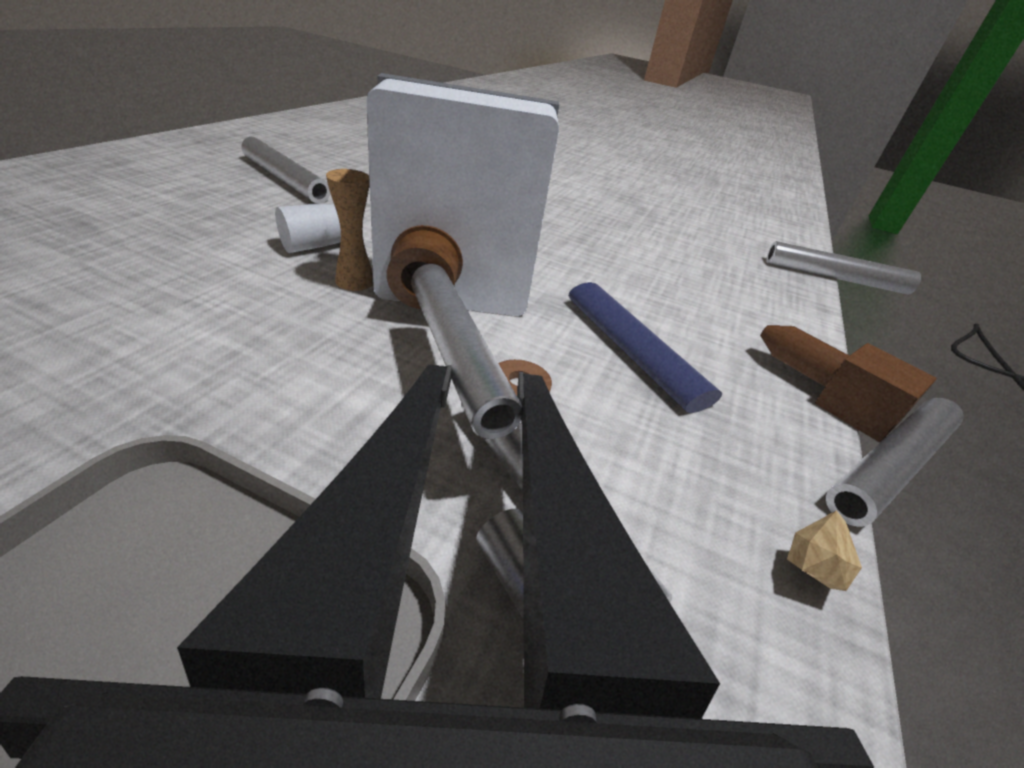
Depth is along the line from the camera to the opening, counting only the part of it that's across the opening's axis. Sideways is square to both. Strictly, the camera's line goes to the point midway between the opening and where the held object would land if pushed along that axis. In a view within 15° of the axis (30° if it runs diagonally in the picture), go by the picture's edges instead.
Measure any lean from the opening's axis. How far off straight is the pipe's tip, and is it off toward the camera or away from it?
10°, away from the camera
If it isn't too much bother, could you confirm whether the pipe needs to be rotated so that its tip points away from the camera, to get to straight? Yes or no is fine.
No
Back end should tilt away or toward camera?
away
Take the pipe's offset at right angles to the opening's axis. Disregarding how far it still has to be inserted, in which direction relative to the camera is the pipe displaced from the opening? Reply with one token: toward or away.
toward
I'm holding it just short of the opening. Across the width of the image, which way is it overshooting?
To the right.
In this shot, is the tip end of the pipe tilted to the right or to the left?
It's tilted to the left.
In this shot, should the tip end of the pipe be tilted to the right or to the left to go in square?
It should be tilted to the right.
